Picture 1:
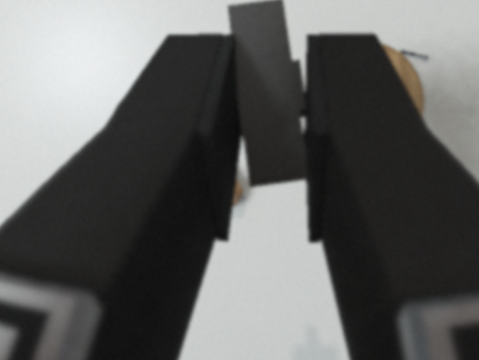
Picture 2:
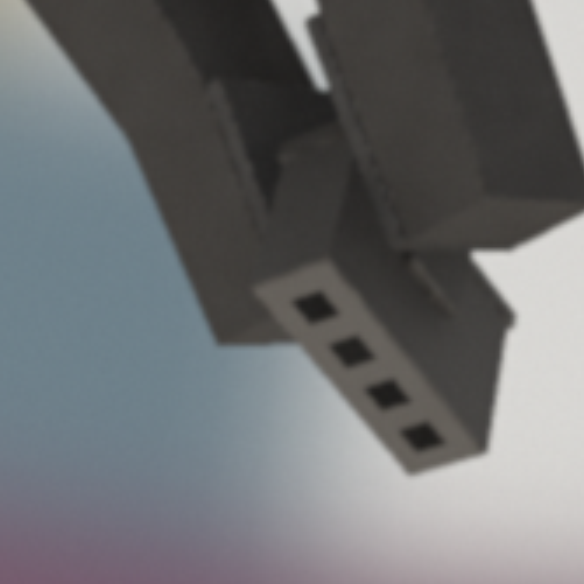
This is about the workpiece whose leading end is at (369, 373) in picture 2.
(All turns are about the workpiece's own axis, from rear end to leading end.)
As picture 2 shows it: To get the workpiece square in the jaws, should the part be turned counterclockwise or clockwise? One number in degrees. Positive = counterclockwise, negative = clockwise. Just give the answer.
8

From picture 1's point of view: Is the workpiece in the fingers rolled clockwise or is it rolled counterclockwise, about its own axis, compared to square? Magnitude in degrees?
Counterclockwise, 8 degrees

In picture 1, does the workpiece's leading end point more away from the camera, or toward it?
Away
